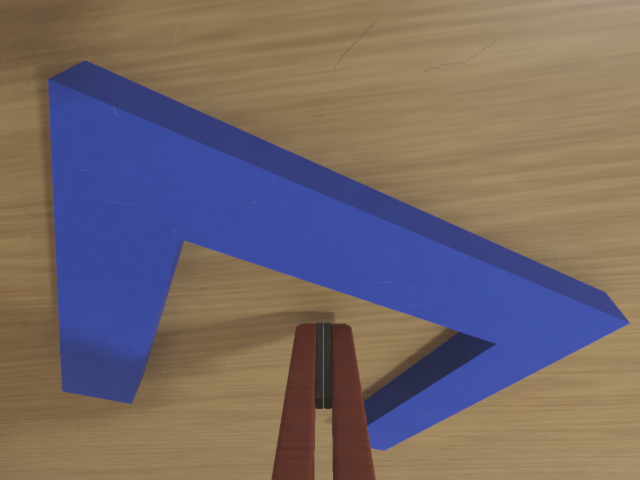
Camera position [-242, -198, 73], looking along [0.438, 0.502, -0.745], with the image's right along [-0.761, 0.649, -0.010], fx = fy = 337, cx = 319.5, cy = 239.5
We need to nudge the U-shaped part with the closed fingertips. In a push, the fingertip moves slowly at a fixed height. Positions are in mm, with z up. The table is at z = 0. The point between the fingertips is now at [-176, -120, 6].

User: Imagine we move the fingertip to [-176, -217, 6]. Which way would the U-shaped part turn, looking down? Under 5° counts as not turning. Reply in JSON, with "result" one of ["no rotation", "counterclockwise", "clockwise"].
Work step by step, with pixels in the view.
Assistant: The push goes from [323, 329] to [23, 124].
In the view, it goes mostly left.
The center of mass is at [322, 326].
The push's line passes through the center of mass.
Pushing left, through the center of mass, slides it with almost no turn.
Answer: {"result": "no rotation"}
